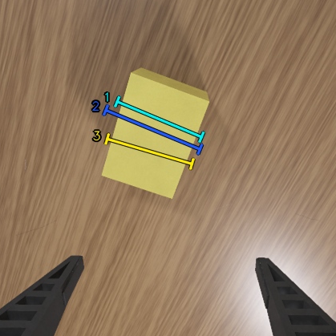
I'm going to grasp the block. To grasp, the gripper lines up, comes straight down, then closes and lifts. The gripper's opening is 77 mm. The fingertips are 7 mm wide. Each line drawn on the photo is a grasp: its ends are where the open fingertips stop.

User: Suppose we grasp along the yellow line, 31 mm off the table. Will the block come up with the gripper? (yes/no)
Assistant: yes
